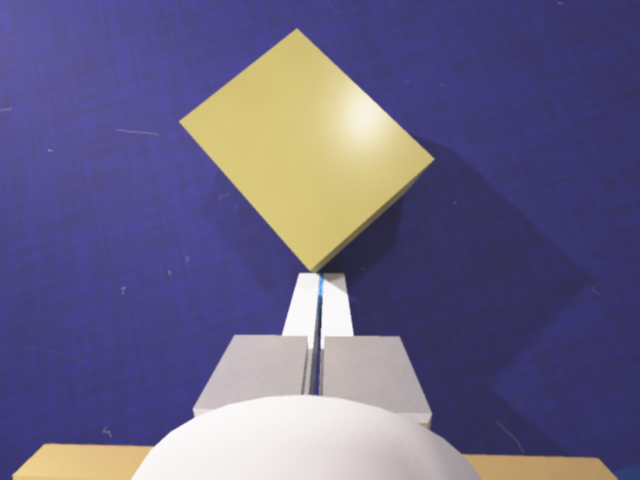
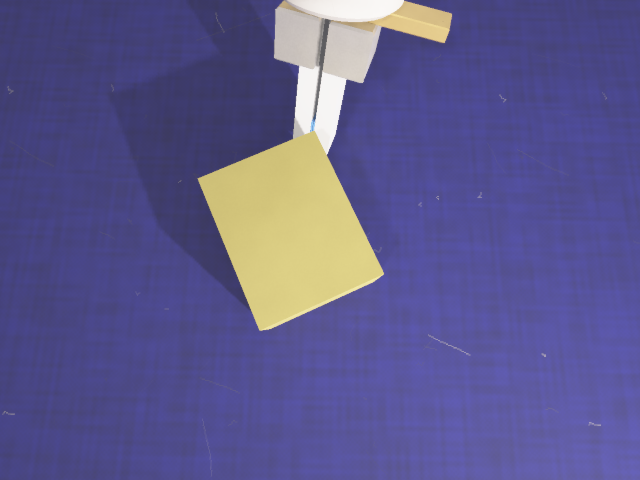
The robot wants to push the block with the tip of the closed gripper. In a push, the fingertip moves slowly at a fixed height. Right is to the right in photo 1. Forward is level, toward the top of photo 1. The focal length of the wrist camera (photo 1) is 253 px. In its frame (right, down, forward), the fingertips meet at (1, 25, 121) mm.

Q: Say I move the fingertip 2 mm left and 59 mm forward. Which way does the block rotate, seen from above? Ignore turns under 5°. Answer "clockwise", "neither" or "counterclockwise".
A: neither

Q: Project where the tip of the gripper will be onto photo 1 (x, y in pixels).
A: (317, 176)
